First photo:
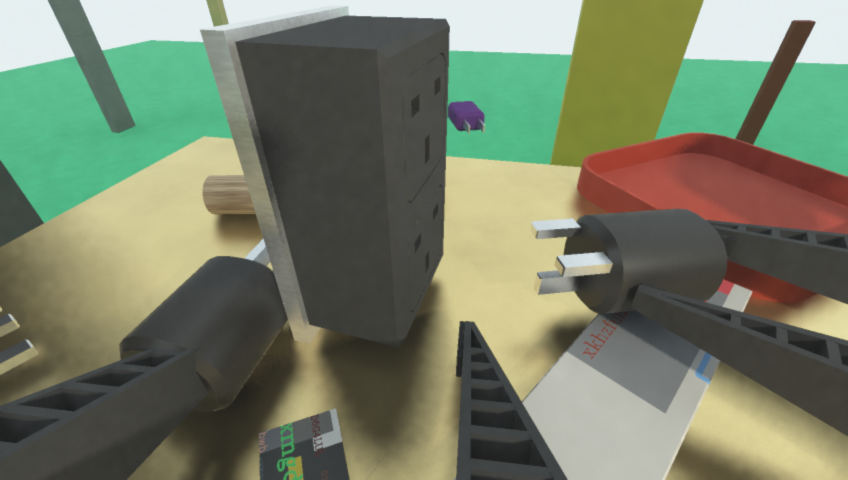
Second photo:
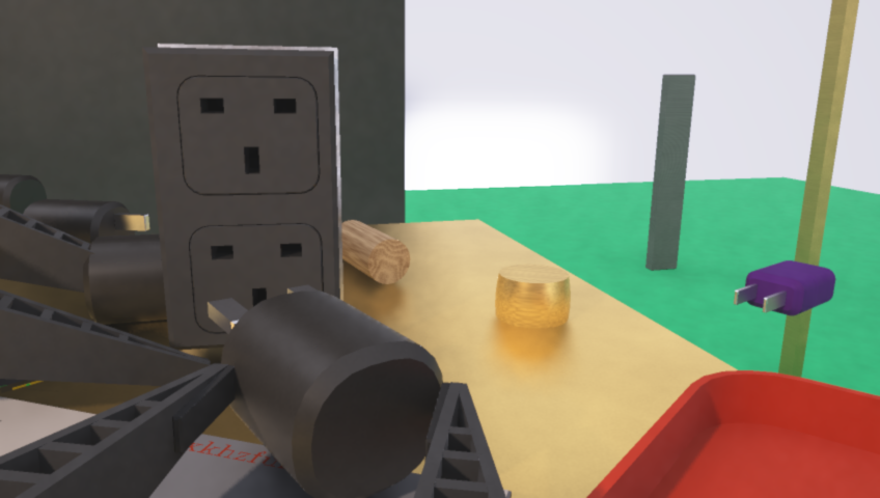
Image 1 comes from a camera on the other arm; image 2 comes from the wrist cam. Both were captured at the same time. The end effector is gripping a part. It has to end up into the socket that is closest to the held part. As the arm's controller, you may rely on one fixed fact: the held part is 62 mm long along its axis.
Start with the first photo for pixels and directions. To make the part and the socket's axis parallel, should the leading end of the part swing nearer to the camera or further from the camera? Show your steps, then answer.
If it were straight, the part would be seen about 93° from end-on
It's seen about 114° from end-on
Its tail end leans 114 - 93 = 21° further from the camera, so its leading end points nearer to the camera
Answer: Further
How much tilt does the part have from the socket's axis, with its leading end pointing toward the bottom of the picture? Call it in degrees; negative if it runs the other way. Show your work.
Leading end at (540, 268)
50 mm back along its center line: (663, 257)
If it were straight, that would be at (692, 296)
The difference has a component of 35.1 px toward the top of the picture
At about 2.77 px/mm, that's 35.1 / 2.77 = 12.7 mm
Its tail end leans asin(12.7 / 50) = 15° that way, so its leading end points toward the bottom of the picture
Answer: +15
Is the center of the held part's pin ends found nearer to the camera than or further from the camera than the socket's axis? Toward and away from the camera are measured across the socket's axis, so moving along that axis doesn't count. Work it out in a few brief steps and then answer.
The first photo: leading end at (540, 268), socket at (427, 246)
The second photo: leading end at (260, 332), socket at (258, 279)
Let g be the gap along the axis, d the offset away from the first photo's camera, and s the offset downward in the first photo
s ≈ 0.3 mm
In the first photo it looks 42.3 mm out along the axis: 0.97 g + 0.24 d = 42.3
In the second photo it looks 4.0 mm across the axis (right is positive): 0.93 d - 0.37 s = 4.0
Solving: g = 42.5 mm, d = 4.4 mm
Answer: Further
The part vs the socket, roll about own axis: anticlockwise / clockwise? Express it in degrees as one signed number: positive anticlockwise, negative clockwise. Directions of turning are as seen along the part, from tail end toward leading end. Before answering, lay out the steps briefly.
Across its leading end, its midline runs from (534, 291) to (546, 242)
Matched to the socket, that would run from (534, 291) to (546, 243)
So it's rolled about 1° clockwise
Answer: -1
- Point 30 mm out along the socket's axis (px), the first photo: (505, 261)
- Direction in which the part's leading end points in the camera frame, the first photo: [-0.99, 0.07, -0.14]
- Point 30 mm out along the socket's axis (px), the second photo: (251, 308)
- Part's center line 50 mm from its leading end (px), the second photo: (352, 405)
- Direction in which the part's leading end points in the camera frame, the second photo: [-0.60, -0.22, 0.77]
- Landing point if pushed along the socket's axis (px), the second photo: (269, 286)
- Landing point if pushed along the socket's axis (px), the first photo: (429, 247)
